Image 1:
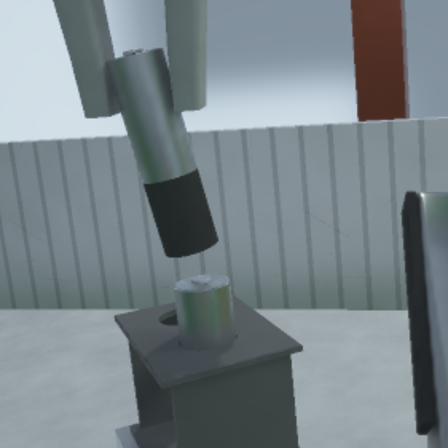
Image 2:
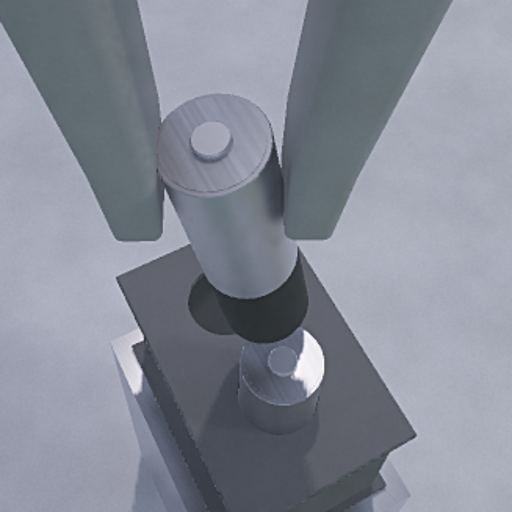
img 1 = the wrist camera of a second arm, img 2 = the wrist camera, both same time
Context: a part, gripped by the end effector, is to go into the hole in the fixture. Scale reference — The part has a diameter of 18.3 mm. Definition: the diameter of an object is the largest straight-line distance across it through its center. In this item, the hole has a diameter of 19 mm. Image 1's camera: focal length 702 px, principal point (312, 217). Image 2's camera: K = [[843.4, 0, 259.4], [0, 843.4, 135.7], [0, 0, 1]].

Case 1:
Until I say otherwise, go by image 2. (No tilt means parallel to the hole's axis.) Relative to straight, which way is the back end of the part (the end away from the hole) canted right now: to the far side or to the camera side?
Camera side
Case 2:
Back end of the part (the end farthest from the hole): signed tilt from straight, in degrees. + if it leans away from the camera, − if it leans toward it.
-4°
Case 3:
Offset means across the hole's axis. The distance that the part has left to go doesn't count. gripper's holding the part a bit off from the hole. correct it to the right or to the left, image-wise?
to the left
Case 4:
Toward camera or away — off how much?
14 mm toward the camera.
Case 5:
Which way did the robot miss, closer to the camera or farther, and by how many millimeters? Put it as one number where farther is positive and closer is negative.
-14 mm
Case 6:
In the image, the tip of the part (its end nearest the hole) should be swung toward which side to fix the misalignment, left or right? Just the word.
left
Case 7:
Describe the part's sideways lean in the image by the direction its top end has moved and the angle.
Left, 9°
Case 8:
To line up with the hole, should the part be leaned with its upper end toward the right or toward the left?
Its upper end should be leaned toward the right.
